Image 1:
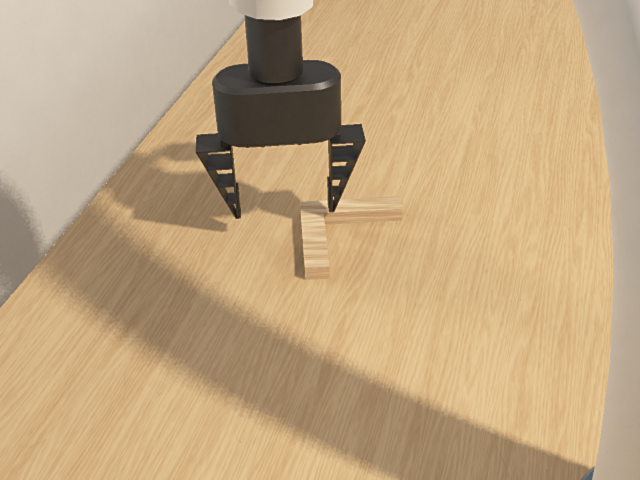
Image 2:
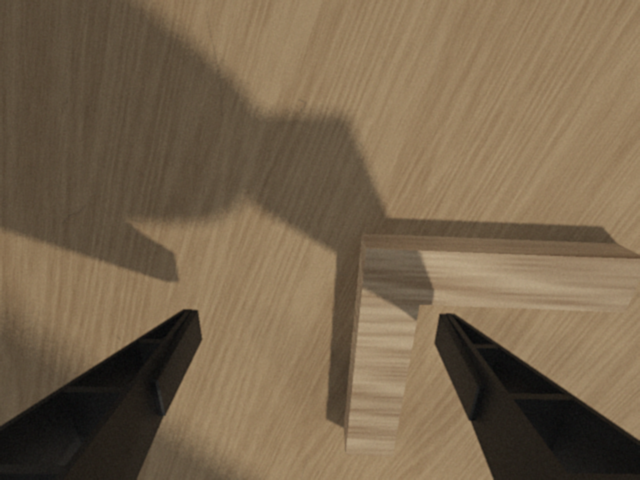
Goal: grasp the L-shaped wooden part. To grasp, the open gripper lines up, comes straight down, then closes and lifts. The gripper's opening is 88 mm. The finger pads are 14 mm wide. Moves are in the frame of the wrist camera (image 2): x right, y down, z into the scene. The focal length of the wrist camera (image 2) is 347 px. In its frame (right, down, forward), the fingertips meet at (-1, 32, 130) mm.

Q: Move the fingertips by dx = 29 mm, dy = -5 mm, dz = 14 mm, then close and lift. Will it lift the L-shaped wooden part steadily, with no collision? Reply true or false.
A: false

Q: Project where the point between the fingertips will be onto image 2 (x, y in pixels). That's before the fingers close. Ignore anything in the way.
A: (389, 306)

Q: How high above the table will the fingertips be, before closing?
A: 8 mm

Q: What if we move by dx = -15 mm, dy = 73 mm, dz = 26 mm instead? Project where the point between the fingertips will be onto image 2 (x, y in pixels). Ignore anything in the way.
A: (284, 474)

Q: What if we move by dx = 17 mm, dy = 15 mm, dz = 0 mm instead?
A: (363, 367)

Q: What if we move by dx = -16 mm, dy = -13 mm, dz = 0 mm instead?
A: (274, 291)

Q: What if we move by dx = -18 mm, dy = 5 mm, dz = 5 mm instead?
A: (271, 337)

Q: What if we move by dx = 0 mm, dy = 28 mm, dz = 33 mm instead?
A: (318, 367)
